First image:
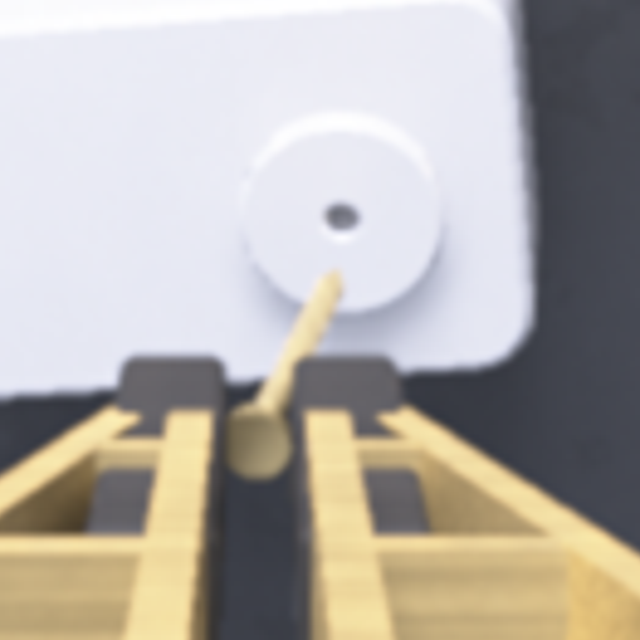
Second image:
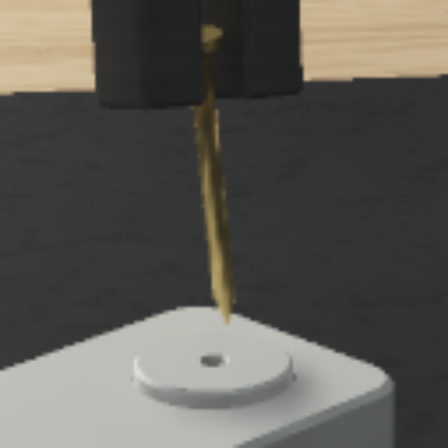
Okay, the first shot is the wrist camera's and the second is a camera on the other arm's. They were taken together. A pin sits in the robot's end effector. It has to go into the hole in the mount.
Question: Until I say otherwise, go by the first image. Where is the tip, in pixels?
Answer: (339, 269)

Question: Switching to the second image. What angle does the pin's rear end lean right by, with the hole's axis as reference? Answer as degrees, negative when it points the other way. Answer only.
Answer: -4.7

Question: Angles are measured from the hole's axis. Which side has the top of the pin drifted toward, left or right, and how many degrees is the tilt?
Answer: Left, 4.7°

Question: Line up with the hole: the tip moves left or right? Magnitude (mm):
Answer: left, 1.4 mm

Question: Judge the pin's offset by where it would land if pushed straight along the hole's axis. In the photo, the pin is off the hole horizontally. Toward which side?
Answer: The right side

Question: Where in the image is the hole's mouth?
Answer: (213, 360)

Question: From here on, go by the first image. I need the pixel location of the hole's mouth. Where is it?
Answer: (341, 220)

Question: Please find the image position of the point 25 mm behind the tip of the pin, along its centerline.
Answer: (267, 417)

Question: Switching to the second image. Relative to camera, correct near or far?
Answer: Far

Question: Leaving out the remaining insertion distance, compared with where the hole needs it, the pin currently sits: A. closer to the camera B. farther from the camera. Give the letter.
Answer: A

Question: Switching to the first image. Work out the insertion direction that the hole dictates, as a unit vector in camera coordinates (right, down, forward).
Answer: [0.11, -0.44, 0.89]

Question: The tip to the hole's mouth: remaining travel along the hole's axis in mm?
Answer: 4.3 mm

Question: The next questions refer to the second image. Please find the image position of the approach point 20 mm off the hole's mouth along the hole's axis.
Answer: (209, 161)

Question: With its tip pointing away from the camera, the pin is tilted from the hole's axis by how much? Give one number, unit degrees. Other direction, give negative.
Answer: 4.0

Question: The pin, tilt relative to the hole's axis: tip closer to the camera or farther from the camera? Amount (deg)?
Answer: farther, 4.0 degrees

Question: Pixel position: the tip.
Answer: (227, 324)

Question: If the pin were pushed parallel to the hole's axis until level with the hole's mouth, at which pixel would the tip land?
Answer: (228, 366)

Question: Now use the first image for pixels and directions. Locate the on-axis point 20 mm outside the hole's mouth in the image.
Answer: (317, 329)

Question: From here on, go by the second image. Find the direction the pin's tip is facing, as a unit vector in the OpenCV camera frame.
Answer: [0.10, 0.94, 0.34]

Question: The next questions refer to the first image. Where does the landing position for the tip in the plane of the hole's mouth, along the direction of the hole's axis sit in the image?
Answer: (343, 247)

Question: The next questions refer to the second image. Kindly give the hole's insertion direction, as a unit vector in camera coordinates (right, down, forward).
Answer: [0.02, 0.96, 0.28]

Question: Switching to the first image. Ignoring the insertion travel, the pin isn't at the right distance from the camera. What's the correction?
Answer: Bring it closer to the camera.
